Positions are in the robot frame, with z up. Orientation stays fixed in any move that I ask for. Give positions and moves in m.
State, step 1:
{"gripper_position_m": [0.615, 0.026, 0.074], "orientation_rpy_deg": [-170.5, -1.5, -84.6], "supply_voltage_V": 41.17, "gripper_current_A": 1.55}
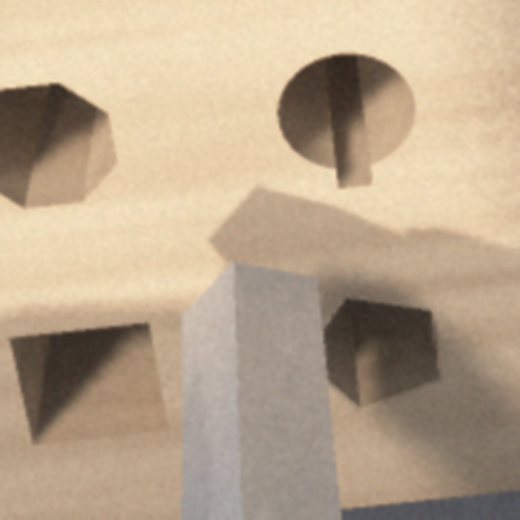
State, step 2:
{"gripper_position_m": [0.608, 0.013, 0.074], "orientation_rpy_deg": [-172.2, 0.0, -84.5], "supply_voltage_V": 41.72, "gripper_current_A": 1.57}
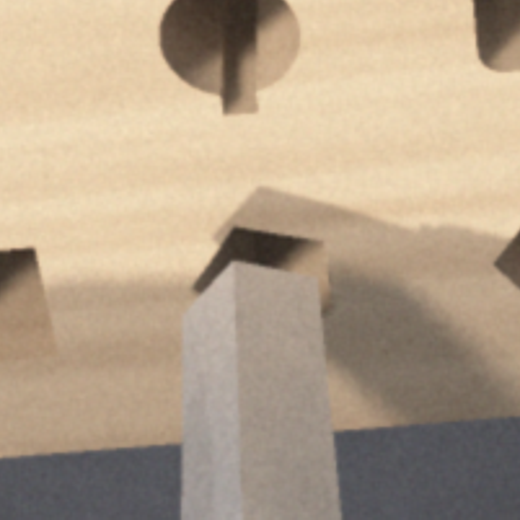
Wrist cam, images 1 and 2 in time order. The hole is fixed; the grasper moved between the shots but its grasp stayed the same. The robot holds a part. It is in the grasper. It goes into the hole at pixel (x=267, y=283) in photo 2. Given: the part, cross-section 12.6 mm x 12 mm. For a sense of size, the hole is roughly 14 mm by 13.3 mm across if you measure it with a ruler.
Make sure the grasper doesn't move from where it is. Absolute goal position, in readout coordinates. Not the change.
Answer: [0.608, 0.013, 0.074]

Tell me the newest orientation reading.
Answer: [-172.2, 0.0, -84.5]

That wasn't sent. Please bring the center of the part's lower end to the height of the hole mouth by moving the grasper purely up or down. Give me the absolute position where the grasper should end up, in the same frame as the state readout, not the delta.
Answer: [0.608, 0.013, 0.065]
